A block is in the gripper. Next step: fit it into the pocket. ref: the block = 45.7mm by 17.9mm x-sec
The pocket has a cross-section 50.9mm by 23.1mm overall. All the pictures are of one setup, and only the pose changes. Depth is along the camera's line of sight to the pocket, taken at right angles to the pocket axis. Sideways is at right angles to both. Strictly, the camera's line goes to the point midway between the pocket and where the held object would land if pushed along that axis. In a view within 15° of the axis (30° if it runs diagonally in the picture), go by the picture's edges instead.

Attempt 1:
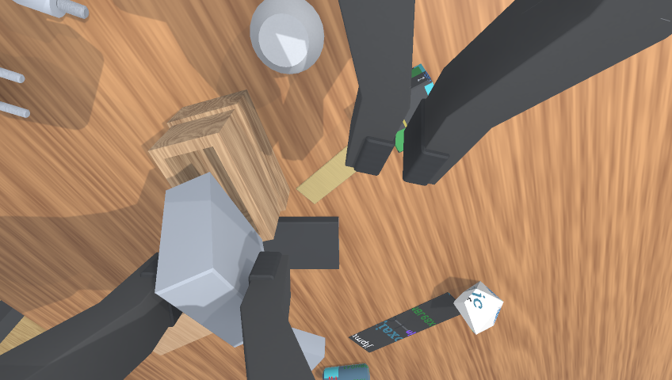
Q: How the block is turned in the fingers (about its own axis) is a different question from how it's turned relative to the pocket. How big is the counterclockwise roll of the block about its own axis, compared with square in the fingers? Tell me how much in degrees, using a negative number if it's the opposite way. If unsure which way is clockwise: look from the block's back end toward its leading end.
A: 18
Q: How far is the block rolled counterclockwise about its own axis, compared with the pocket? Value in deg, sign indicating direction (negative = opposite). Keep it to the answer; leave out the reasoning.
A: 2
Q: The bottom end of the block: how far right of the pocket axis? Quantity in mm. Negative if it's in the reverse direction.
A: 4.5
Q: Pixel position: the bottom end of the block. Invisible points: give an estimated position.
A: (219, 216)
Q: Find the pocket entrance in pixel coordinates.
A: (215, 199)
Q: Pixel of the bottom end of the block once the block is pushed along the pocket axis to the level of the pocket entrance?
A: (229, 195)

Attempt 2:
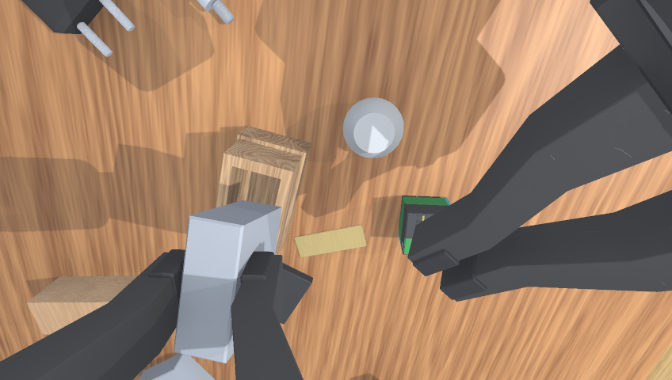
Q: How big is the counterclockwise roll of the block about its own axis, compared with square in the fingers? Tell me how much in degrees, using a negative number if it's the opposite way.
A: -8
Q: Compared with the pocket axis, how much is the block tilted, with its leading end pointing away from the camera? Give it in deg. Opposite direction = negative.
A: 15
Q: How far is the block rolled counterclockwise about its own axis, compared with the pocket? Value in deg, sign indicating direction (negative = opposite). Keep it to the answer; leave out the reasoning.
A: 7
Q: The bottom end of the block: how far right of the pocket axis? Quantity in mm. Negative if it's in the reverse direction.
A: 10.7
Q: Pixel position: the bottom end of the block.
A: (255, 253)
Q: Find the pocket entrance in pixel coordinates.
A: (248, 219)
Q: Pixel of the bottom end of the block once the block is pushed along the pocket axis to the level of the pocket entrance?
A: (266, 231)

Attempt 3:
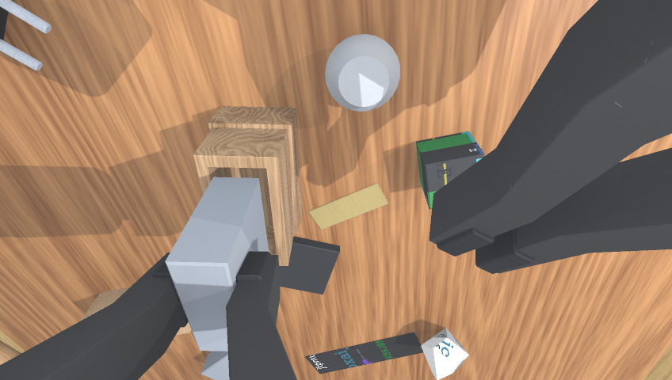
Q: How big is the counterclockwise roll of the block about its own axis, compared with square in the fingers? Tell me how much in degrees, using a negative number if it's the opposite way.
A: 0
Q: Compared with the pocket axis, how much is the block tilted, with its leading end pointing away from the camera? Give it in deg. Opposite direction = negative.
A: 0
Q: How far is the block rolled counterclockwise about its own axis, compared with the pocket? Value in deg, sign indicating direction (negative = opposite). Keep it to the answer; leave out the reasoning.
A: 0
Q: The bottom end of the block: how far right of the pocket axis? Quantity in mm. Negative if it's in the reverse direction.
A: 0.0
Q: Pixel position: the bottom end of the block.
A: (244, 221)
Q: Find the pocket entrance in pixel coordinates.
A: (245, 217)
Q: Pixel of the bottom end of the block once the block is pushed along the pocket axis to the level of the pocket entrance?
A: (245, 217)

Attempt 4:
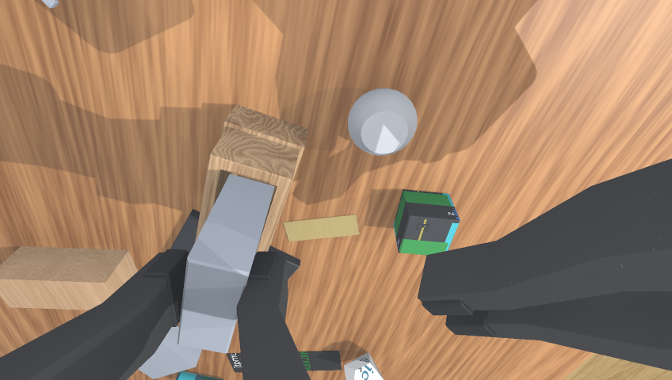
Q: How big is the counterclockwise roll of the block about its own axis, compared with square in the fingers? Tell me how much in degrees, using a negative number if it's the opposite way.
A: -18
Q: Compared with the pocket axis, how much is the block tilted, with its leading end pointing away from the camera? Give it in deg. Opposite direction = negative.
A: 0
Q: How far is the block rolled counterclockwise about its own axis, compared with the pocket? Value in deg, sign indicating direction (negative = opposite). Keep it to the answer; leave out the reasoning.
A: 2
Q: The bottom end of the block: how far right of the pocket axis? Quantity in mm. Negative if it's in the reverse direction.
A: 1.9
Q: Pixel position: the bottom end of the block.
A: (243, 221)
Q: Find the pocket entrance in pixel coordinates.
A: (237, 223)
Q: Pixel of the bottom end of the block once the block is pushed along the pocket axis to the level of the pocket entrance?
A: (244, 218)

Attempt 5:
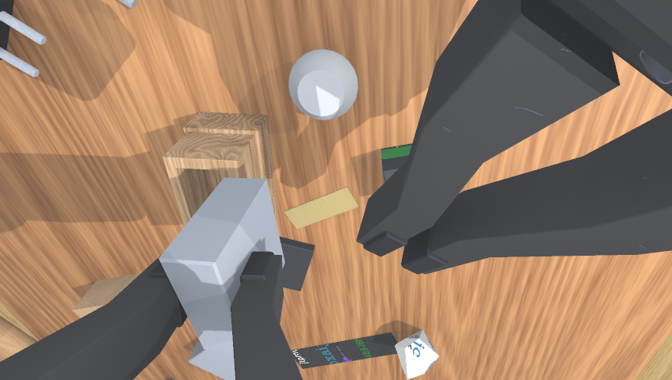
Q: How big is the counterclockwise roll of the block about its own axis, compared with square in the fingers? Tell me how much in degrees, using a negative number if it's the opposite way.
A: 5
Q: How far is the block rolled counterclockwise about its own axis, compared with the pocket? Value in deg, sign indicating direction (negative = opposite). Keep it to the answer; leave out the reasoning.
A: 5
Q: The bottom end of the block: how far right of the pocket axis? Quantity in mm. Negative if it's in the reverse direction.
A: 18.9
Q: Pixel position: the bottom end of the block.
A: (257, 222)
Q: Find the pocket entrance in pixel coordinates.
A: (213, 214)
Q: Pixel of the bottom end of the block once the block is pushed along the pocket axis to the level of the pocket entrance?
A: (264, 205)

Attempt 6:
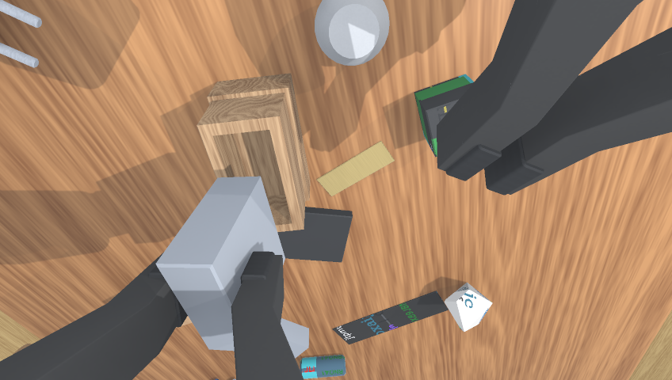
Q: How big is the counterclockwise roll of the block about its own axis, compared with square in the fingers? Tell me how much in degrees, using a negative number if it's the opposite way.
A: 8
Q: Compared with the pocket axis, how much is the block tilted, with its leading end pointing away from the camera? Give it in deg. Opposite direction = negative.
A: -3
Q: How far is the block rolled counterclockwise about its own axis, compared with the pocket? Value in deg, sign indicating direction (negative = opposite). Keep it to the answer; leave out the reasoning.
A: 1
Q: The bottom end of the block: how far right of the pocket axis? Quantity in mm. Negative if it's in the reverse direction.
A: 2.9
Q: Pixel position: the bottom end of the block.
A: (254, 220)
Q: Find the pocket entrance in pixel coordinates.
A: (256, 184)
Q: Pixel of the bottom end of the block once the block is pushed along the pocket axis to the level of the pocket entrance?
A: (259, 200)
